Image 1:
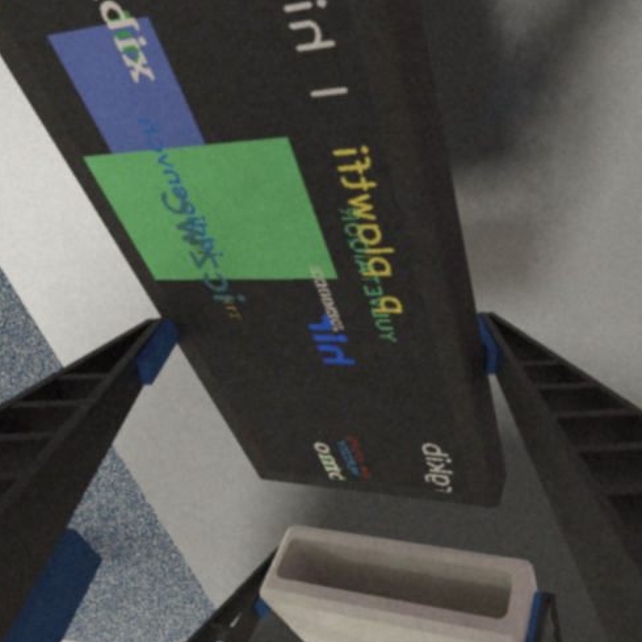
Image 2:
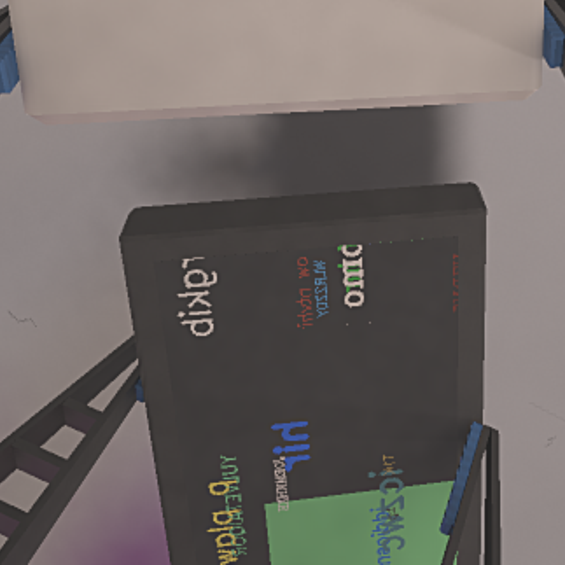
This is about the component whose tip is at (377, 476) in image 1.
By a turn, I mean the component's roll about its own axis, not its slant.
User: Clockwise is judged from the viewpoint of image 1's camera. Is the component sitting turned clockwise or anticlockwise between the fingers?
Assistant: clockwise
